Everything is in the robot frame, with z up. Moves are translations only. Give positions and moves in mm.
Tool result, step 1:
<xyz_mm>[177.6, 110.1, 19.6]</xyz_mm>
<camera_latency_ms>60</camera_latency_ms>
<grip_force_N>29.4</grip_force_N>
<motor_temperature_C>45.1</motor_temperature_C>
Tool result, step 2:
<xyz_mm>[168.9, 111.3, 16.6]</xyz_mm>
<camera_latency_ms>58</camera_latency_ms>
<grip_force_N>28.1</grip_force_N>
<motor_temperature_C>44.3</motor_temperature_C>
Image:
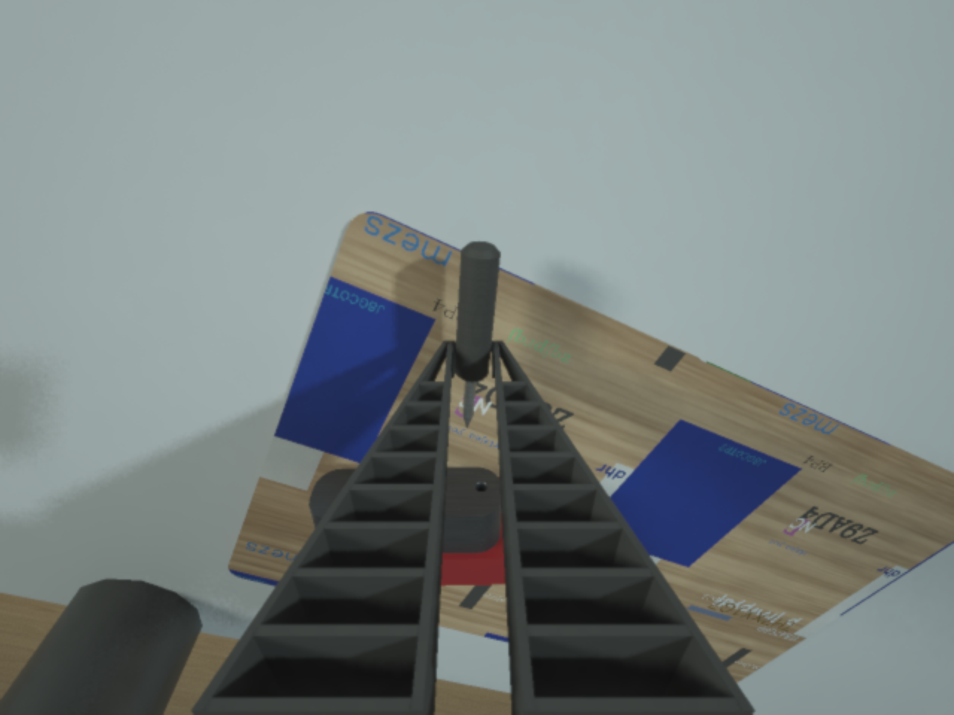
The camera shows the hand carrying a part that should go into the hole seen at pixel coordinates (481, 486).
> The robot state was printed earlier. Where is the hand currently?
[168.9, 111.3, 16.6]

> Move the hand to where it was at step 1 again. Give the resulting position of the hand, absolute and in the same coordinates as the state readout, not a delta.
[177.6, 110.1, 19.6]

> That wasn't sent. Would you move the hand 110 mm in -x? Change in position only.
[-110.0, 0.0, 0.0]
